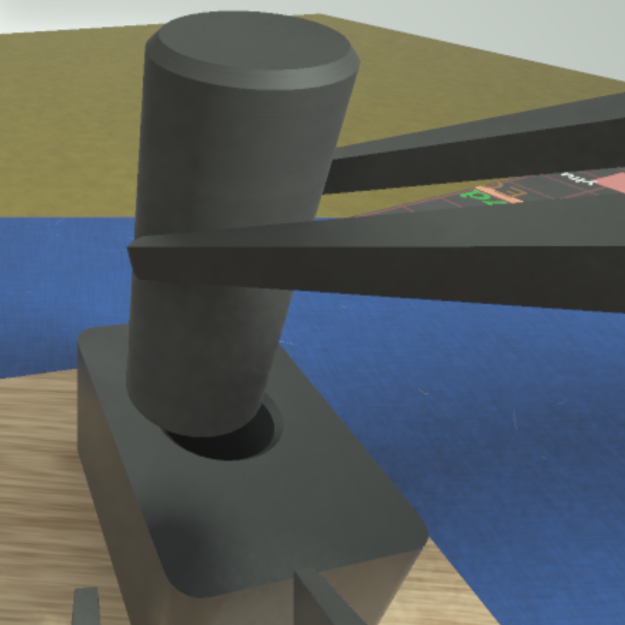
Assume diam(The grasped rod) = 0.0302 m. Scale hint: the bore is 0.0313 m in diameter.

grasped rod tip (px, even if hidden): (192, 389)
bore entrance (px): (218, 413)
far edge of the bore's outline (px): (223, 378)
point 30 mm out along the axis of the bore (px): (235, 323)
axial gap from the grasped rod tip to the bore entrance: 25.2 mm
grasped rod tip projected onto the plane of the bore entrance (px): (180, 465)
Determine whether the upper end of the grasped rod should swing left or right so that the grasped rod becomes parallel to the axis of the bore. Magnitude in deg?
left, 0.7°
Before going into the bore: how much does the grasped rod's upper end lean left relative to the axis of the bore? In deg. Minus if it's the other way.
-0.7
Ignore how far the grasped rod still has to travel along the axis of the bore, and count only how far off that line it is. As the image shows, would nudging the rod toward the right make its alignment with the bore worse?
No
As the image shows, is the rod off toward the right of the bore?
No
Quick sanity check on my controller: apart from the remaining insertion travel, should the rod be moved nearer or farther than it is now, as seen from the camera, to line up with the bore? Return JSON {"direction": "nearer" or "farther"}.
{"direction": "farther"}
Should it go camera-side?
No.
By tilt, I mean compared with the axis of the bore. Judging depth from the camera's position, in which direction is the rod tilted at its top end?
Toward the camera's position
